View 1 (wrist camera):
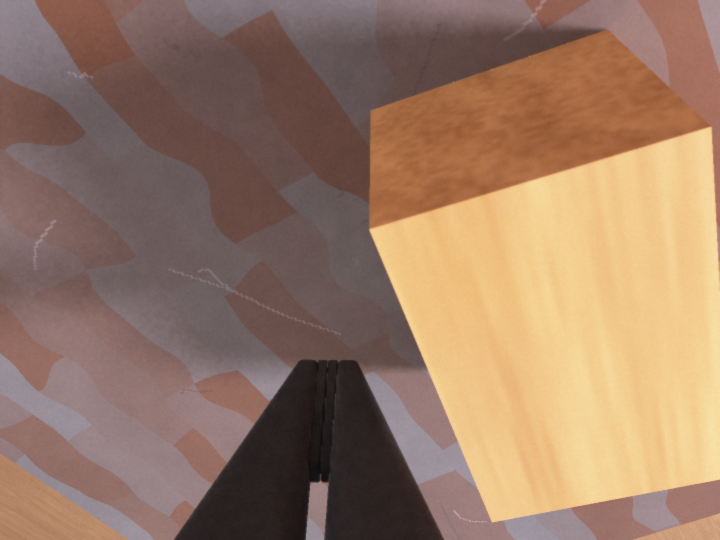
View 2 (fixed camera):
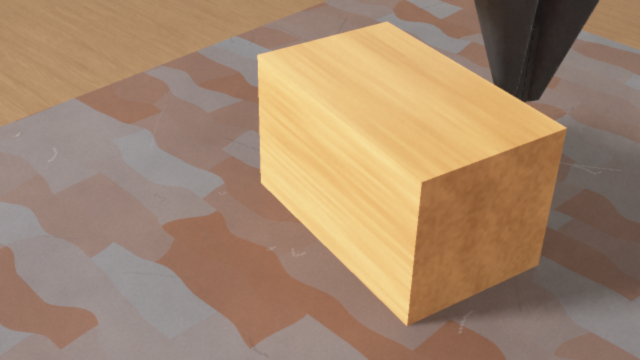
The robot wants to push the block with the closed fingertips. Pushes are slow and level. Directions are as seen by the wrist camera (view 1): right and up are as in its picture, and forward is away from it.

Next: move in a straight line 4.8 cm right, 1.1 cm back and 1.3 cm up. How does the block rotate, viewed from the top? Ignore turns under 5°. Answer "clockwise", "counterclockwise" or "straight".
straight

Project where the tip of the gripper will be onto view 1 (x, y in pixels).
(544, 315)

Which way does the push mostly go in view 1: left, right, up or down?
right

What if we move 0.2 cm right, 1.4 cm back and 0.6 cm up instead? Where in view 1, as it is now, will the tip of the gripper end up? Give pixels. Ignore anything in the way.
(333, 349)
